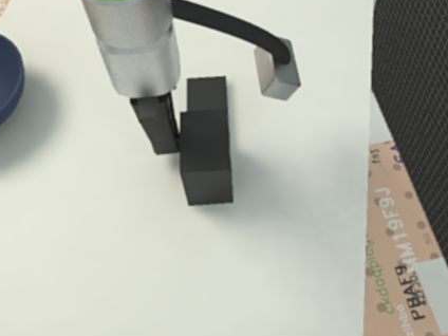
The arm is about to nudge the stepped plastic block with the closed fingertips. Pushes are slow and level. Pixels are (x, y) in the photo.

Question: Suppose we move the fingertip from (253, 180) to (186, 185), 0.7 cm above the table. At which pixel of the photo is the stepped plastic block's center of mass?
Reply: (207, 150)

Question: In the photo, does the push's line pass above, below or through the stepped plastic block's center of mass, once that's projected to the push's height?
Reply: Below it

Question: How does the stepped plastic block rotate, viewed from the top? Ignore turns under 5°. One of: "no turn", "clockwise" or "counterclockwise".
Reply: clockwise
